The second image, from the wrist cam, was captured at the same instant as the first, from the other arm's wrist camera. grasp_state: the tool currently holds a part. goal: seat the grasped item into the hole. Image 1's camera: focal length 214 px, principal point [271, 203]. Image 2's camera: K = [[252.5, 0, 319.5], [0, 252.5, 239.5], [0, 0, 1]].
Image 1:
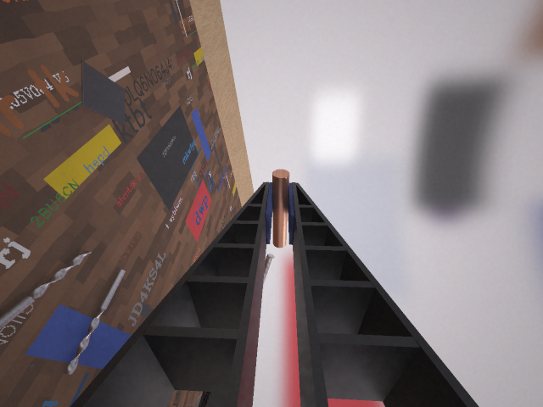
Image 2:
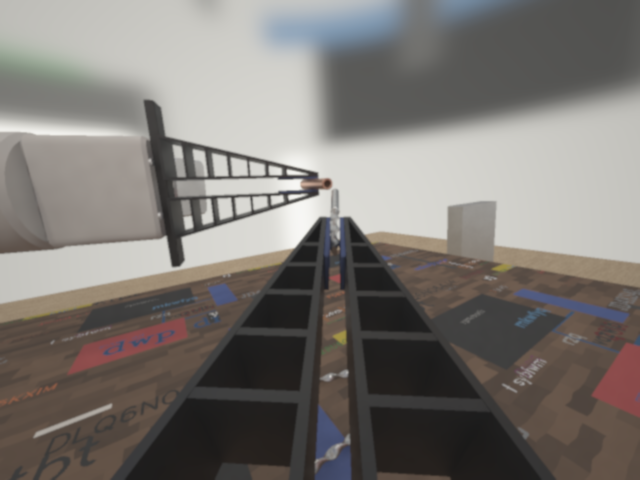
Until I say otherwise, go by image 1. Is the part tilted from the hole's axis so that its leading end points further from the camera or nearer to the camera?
Further
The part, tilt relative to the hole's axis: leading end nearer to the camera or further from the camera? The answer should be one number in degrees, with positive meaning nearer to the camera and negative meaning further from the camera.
-26
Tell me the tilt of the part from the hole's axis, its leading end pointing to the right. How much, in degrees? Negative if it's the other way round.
19
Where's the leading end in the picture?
[271, 255]
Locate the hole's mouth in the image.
[279, 243]
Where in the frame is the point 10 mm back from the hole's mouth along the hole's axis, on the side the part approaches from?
[279, 253]
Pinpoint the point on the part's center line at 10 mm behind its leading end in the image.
[266, 268]
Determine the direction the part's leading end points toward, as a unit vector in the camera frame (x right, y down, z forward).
[0.32, -0.93, -0.20]
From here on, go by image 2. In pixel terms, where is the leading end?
[335, 192]
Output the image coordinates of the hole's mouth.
[327, 183]
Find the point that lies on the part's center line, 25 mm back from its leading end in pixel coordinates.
[335, 207]
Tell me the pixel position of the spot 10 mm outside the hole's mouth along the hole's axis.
[333, 183]
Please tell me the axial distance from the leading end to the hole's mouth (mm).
11.9
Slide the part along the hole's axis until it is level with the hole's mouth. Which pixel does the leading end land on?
[327, 191]
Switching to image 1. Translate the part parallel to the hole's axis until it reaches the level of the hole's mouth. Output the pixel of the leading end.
[270, 242]
